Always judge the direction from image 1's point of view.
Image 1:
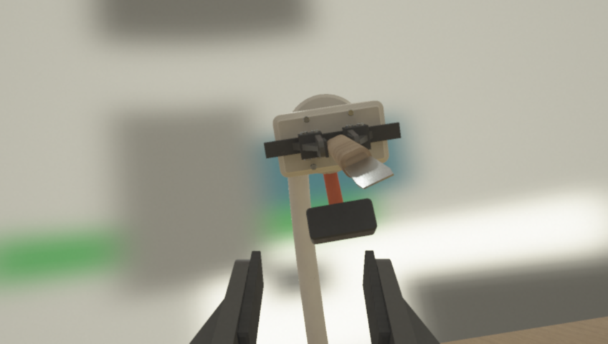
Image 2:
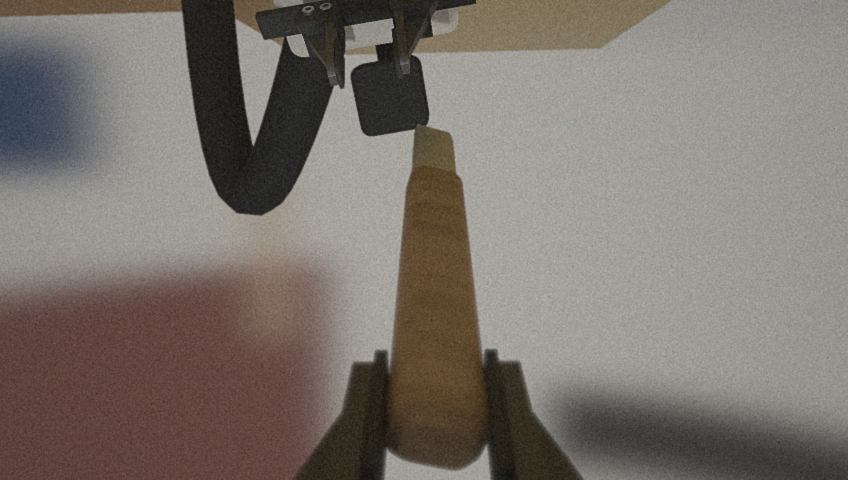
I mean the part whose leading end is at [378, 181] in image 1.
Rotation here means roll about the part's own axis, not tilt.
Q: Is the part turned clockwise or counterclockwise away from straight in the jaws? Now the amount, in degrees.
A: Counterclockwise, 17°
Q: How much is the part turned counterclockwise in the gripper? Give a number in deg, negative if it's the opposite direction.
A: 17
